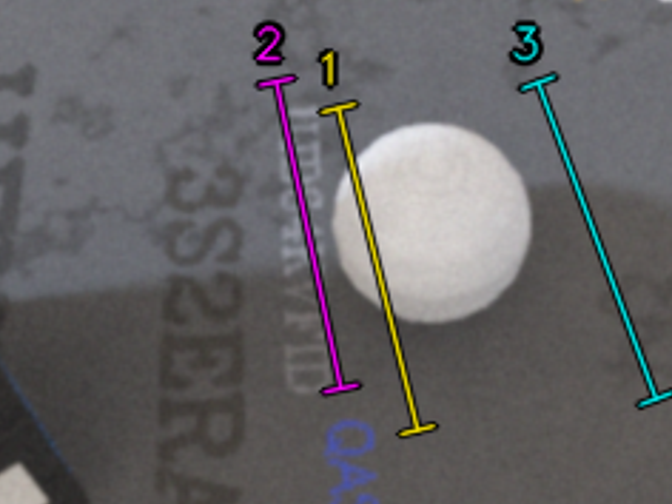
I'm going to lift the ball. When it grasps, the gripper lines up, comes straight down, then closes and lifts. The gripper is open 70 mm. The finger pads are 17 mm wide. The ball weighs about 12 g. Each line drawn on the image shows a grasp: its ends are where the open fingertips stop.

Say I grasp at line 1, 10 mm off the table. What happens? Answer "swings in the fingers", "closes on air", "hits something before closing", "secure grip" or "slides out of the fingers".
secure grip
